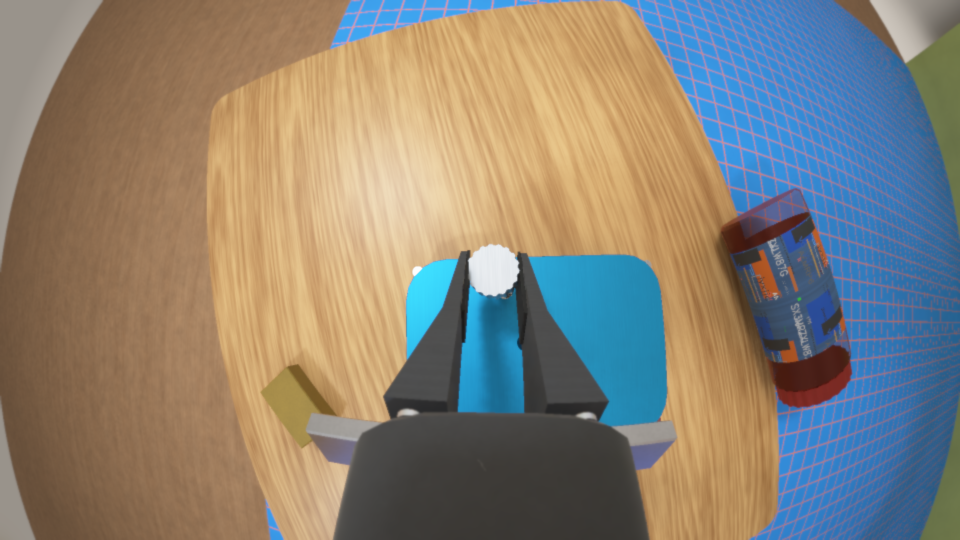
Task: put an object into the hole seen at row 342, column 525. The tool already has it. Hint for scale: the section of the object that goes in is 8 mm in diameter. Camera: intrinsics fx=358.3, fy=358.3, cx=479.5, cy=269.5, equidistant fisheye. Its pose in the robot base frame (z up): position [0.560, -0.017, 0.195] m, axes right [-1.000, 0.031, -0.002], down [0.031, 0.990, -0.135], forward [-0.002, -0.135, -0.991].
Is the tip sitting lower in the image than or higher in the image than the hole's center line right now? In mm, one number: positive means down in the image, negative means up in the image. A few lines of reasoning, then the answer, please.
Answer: Tip at [505, 290], hole at [525, 342]
Gap along the axis ≈ 2.8 mm
Pushed straight in, it lands at [504, 291]
Its miss has a component of 51.0 px up in the image
Scale that way ≈ 2.12 px/mm
Offset = 51.0 / 2.12 = 24.1 mm
So: -24.1

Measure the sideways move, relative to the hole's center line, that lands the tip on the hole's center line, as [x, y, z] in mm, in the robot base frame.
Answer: [-8.8, 24.2, 2.0]

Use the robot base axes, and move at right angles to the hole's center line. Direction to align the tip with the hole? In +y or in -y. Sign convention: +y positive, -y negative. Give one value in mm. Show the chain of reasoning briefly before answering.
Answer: Move right ≈ 9.6 mm, along [-1.00, 0.03, 0.00]
Move down in the image ≈ 24.0 mm, along [0.03, 1.00, 0.08]
y: 9.6 × 0.03 + 24.0 × 1.0 = 24.3 mm
So: 24.3

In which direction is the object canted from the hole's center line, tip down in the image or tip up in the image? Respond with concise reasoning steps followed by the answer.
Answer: Tip at [505, 290]
30 mm back along its center line: [496, 275]
If it were straight, that would be at [510, 278]
The difference has a component of 2.5 px up in the image
At about 2.56 px/mm, that's 2.5 / 2.56 = 1.0 mm
Its tail end leans asin(1.0 / 30) = 2° that way, so its tip points down in the image
So: down

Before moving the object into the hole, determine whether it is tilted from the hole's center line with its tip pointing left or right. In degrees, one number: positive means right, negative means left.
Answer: 10

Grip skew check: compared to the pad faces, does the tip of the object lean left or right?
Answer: right

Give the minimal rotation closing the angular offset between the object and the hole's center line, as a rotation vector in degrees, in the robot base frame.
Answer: [-2, -10, -1]

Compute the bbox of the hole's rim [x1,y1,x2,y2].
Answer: [517, 333, 534, 351]
